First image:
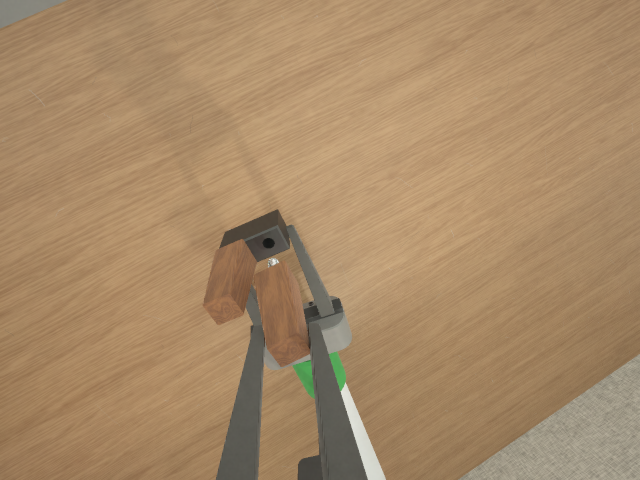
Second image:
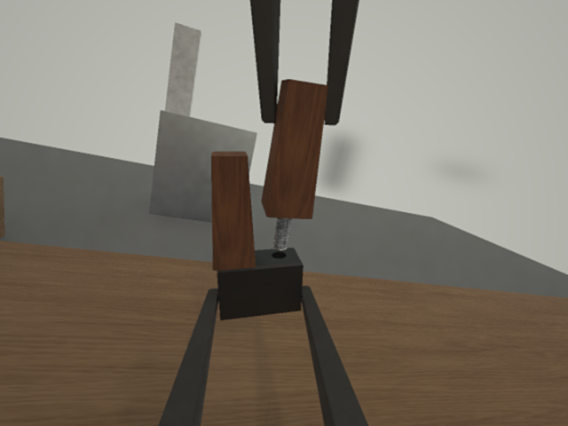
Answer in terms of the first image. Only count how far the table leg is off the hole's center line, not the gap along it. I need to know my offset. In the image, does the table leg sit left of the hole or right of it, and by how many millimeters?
Right of it, 3.8 mm
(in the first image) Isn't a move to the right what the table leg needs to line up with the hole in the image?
No
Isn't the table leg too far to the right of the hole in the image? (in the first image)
Yes
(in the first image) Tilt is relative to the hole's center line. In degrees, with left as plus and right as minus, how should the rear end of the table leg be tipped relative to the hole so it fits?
+7°
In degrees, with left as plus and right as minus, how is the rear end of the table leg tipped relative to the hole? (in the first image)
-7°
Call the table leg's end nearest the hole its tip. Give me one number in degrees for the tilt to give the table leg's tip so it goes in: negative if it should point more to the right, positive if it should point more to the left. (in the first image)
-7°
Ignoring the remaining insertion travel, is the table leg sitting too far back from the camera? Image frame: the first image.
Yes.
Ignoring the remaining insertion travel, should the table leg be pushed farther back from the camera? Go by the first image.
No.
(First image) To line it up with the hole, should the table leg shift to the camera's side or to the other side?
the camera's side
